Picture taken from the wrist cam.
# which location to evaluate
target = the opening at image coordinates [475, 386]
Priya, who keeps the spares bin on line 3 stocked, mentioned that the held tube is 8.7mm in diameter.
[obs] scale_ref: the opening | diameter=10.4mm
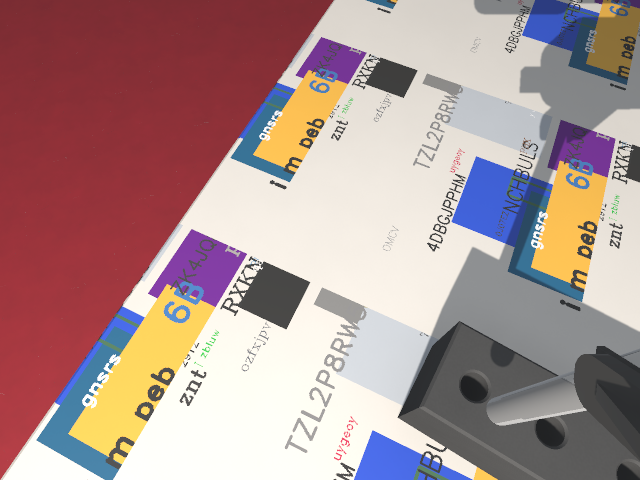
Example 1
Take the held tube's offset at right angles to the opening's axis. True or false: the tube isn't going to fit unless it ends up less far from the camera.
False

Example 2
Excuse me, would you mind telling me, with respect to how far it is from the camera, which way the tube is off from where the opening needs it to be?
Too near the camera

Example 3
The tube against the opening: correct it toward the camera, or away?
away

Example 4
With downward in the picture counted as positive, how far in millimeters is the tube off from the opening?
+10.0 mm

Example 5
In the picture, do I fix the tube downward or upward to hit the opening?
Fix it upward in the picture.
